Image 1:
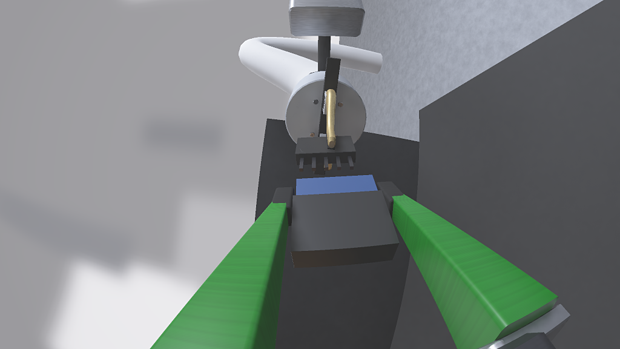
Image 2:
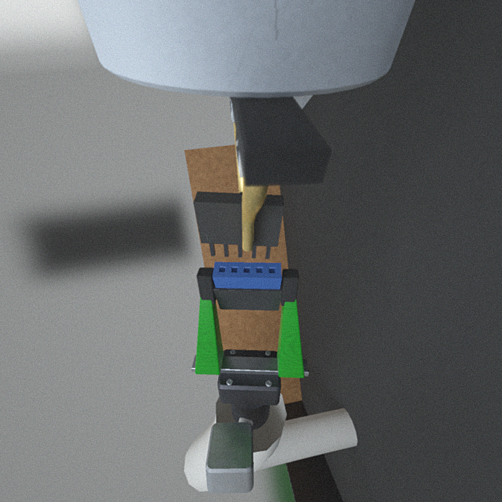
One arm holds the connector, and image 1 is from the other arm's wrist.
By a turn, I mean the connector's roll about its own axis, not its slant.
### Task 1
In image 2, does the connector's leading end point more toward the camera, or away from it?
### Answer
Away
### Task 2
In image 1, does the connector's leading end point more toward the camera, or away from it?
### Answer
Toward
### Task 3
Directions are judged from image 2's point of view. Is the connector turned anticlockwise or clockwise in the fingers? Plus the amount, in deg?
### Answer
9 deg clockwise
